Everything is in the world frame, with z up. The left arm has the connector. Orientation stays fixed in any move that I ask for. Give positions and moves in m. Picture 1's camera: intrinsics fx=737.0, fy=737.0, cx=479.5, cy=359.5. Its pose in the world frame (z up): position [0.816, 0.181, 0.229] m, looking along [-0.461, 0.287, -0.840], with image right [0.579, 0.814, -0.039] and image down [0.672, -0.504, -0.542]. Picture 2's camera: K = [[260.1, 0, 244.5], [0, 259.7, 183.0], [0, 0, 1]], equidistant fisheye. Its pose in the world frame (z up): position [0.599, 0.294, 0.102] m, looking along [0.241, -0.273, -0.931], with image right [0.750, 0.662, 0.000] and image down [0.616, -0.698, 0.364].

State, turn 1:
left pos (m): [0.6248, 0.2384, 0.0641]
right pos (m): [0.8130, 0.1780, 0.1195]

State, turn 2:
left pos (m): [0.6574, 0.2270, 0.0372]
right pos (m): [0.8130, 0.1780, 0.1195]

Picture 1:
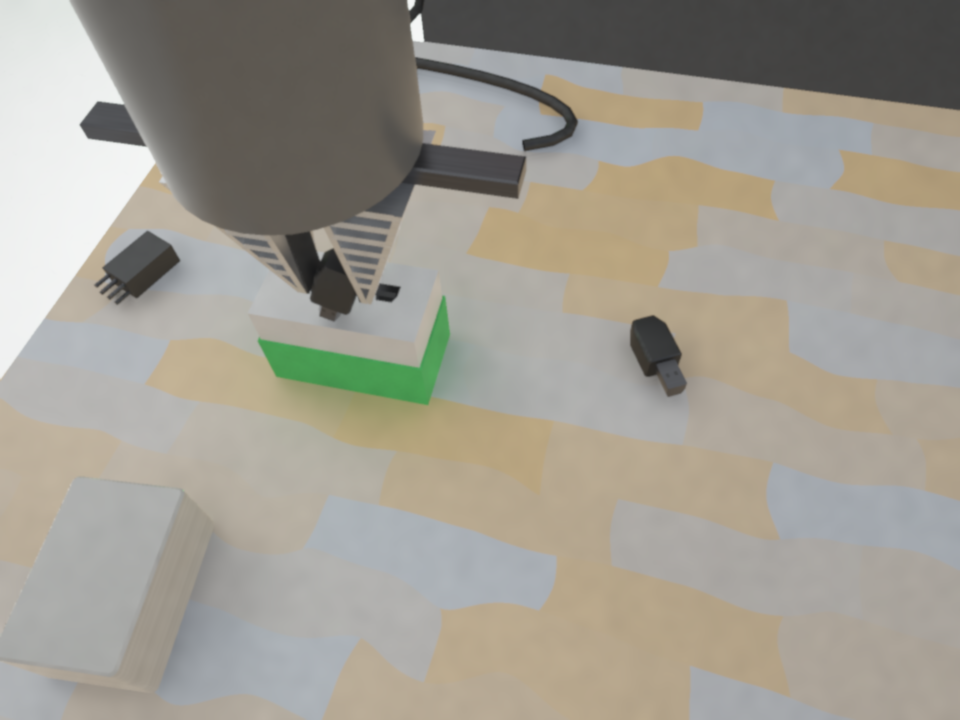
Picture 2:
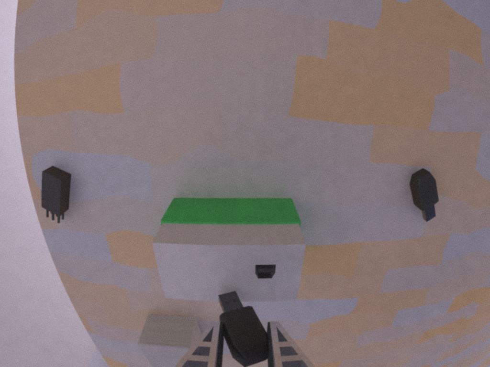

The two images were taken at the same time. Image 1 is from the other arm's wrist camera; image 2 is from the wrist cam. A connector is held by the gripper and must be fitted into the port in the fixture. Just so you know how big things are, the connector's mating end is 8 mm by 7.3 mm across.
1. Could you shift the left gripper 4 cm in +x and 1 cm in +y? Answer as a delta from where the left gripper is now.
[0.0400, 0.0100, 0.0000]
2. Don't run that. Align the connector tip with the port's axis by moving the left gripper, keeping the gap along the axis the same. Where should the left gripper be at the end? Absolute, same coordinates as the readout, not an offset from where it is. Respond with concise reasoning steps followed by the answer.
Now at [0.6574, 0.2270, 0.0372]
Move by [0.0035, 0.0215, 0.0000]
x: 0.6574 + 0.0035 = 0.6609
y: 0.2270 + 0.0215 = 0.2485
z: 0.0372 + 0.0000 = 0.0372
So: [0.6609, 0.2485, 0.0372]
